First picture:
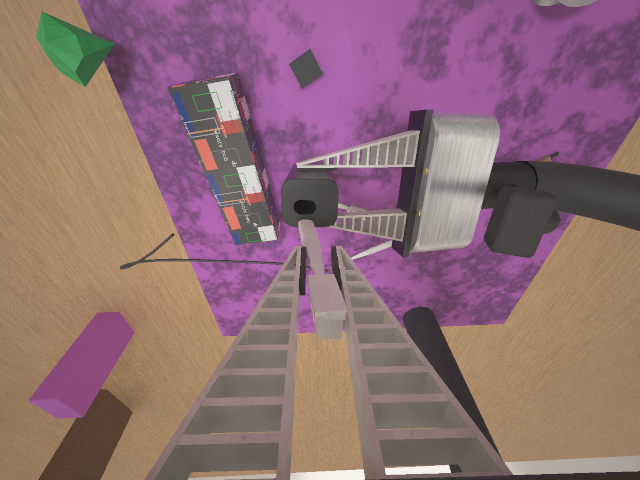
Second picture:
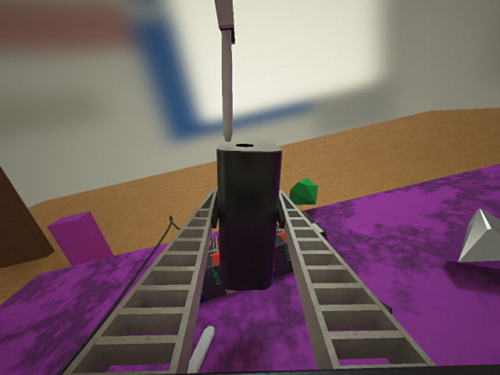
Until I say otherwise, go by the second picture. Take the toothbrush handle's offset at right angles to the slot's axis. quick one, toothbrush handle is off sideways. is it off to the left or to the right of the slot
to the left
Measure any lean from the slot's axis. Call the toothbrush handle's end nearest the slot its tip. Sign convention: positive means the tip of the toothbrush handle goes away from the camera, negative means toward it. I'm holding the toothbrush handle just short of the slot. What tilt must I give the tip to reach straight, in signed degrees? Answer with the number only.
-7
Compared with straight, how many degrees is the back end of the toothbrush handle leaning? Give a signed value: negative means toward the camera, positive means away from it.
-7°
